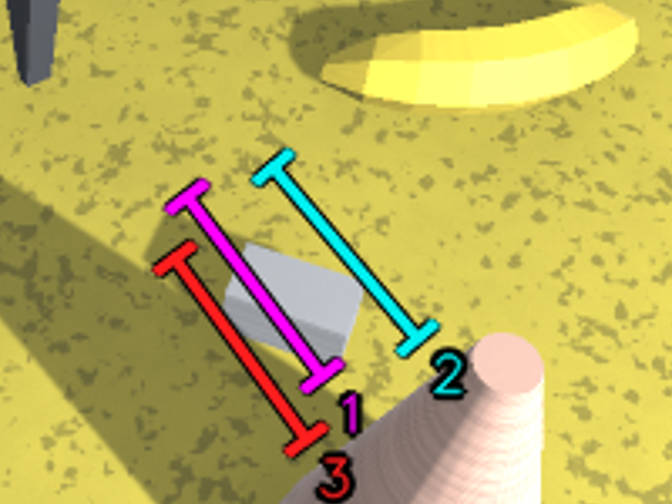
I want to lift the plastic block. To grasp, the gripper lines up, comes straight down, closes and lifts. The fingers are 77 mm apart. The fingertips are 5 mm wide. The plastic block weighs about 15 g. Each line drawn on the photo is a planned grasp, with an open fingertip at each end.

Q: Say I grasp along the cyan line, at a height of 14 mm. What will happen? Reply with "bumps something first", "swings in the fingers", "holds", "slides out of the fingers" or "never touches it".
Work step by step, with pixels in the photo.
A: Open fingertips: (273, 167) and (417, 338)
Way in: clear.
Between the pads: nothing. They close 2 mm to the side of it.
Answer: never touches it
